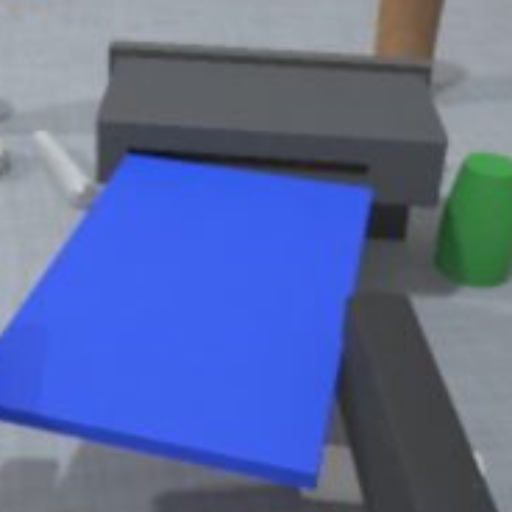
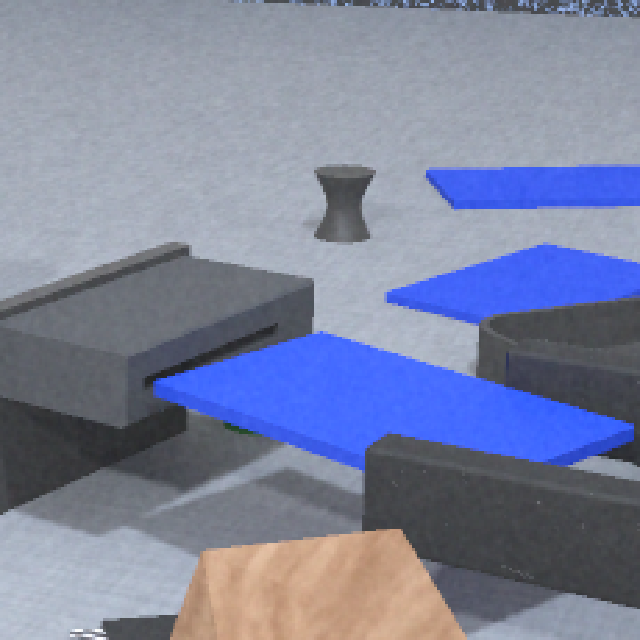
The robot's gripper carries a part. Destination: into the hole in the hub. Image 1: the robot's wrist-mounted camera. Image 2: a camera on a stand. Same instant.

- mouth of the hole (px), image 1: (246,162)
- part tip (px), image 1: (245,177)
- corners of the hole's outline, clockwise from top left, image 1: (126,147), (369,164), (367,178), (126,161)
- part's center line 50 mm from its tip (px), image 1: (195,290)
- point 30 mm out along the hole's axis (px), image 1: (244,223)
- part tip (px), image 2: (239,362)
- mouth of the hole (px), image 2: (213,356)
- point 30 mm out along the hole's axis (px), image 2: (315,379)
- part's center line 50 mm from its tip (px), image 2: (394,413)
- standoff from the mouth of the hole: 8 mm
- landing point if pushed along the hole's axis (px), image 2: (213,356)
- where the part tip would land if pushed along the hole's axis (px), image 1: (246,162)
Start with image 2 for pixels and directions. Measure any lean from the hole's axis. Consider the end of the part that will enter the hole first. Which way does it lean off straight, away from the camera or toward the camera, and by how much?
Away from the camera, 9.8°
